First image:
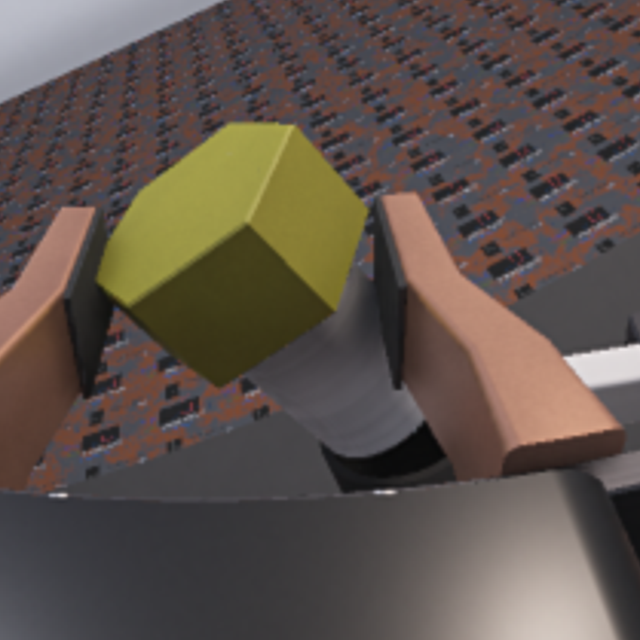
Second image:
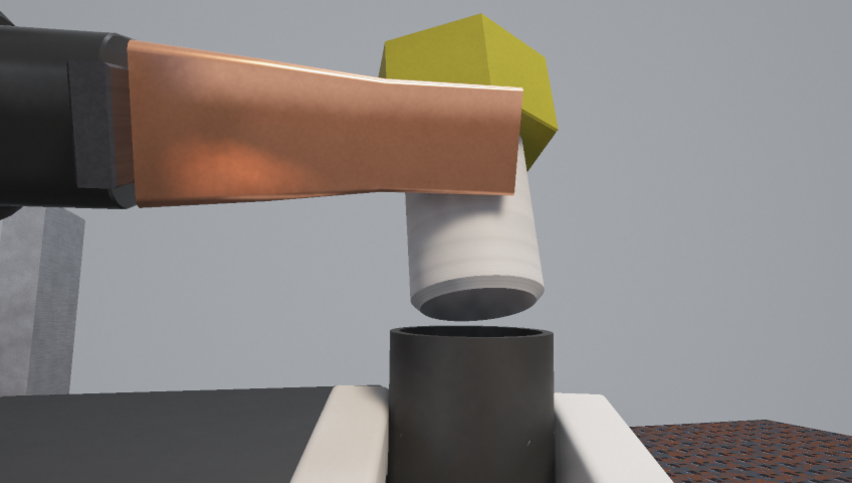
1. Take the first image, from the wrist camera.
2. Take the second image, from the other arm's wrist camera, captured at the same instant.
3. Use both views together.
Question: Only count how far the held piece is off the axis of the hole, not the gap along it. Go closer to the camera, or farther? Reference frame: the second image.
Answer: Closer.
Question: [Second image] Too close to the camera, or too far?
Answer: Too far.
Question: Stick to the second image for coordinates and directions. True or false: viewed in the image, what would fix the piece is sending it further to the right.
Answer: False
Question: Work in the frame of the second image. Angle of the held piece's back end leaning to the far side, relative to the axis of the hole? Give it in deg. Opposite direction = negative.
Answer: 18
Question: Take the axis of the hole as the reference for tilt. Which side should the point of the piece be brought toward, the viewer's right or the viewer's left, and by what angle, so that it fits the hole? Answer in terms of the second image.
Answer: The viewer's left, 5°
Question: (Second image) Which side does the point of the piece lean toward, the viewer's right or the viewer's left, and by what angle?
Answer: The viewer's right, 5°
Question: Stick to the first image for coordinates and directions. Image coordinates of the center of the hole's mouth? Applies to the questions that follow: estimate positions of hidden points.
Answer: (401, 421)
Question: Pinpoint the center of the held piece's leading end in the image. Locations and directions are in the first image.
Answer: (385, 400)
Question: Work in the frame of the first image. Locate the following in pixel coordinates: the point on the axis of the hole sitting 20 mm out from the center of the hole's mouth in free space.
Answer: (375, 355)
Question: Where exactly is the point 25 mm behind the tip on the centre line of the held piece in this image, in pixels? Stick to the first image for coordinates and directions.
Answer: (313, 333)
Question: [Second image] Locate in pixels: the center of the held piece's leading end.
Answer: (477, 306)
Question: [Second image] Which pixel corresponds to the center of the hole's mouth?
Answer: (470, 330)
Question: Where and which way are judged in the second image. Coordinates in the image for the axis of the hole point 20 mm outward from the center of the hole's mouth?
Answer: (470, 239)
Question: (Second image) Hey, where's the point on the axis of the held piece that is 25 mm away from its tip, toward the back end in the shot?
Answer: (467, 205)
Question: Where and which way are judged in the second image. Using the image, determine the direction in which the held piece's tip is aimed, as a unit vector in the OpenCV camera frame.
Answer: [0.06, 0.92, -0.39]
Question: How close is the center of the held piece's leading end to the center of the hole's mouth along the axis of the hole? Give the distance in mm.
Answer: 5.3 mm
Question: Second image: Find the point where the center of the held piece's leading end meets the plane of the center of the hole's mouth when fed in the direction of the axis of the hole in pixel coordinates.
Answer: (477, 330)
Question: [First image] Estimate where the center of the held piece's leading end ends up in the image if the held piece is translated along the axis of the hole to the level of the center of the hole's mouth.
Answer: (392, 417)
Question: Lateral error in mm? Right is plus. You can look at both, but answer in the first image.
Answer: -1.5 mm
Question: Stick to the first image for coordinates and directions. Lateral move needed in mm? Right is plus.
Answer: 1.5 mm
